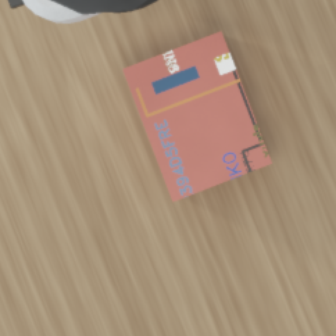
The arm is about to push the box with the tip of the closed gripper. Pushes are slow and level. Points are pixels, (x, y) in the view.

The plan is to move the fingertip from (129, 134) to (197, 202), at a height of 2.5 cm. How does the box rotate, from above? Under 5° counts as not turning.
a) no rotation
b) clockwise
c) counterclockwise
c
